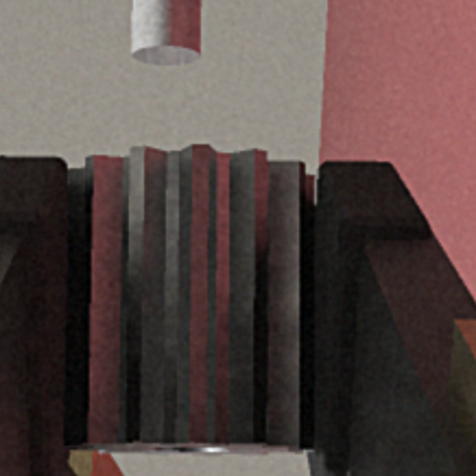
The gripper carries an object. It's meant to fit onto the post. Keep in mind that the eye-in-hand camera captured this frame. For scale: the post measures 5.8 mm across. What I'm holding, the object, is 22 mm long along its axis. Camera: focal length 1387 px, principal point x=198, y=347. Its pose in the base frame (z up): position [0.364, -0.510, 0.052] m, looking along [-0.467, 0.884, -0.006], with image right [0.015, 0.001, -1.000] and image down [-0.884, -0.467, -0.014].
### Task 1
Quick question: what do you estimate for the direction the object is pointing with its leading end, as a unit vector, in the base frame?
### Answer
[0.82, 0.57, 0.00]
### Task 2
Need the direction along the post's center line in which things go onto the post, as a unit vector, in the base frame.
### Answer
[0.85, 0.53, 0.00]
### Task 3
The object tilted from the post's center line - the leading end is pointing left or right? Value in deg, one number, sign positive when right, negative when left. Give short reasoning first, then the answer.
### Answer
Leading end at x=192, y=176
20 mm back along its center line: x=189, y=418
If it were straight, that would be at x=188, y=419
The difference has a component of 0.6 px right
At about 12.33 px/mm, that's 0.6 / 12.33 = 0.0 mm
Its rear end leans asin(0.0 / 20) = 0° that way
Answer: 0
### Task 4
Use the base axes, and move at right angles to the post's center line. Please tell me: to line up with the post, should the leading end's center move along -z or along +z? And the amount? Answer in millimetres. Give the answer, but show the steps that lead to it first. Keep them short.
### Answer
Move right ≈ -2.3 mm, along [-0.01, 0.01, -1.00]
Move to the far side ≈ 2.1 mm, along [-0.53, 0.85, 0.01]
z: -2.3 × -1.0 + 2.1 × 0.01 = 2.3 mm
Answer: +z, 2.3 mm
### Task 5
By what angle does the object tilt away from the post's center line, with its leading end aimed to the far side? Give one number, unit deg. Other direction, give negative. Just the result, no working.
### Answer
3
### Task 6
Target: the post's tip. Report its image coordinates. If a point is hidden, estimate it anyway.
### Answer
x=166, y=56
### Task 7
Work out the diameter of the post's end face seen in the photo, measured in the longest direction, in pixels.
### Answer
68 px
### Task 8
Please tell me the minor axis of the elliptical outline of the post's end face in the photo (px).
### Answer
20 px
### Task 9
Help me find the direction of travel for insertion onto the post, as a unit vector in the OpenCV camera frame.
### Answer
[0.01, -1.00, 0.08]
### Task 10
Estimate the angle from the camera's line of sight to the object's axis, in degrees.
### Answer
76°
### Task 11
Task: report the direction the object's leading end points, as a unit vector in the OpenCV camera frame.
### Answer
[0.01, -0.99, 0.12]
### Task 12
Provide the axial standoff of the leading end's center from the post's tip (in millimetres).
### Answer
10.8 mm
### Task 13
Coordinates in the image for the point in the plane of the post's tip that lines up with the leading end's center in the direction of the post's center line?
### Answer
x=193, y=49
